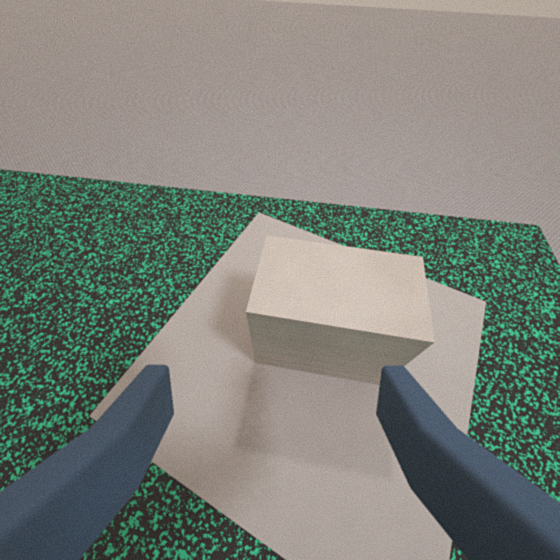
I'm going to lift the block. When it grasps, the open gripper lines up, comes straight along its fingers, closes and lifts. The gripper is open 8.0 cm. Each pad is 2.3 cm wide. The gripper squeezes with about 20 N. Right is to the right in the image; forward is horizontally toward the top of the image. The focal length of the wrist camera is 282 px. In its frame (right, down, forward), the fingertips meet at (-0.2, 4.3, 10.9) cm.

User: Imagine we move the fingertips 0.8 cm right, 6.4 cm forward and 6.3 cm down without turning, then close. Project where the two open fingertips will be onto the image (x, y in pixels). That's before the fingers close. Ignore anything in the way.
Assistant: (229, 315) and (344, 316)

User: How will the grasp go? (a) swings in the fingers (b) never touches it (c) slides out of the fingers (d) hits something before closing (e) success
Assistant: d
